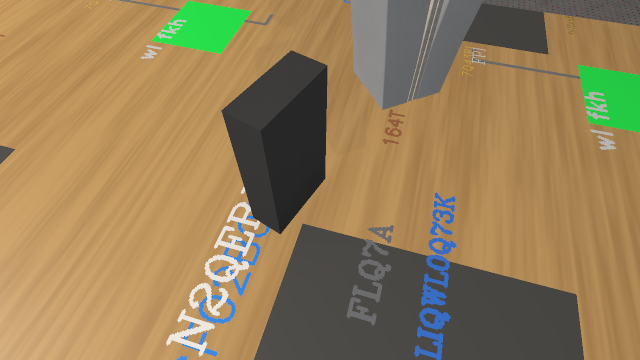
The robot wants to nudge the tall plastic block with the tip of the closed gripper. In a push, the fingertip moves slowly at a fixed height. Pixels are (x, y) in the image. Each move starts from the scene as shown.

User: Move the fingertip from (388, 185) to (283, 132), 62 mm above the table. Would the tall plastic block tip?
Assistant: Yes

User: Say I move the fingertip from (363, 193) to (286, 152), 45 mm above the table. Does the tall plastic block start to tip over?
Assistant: Yes.
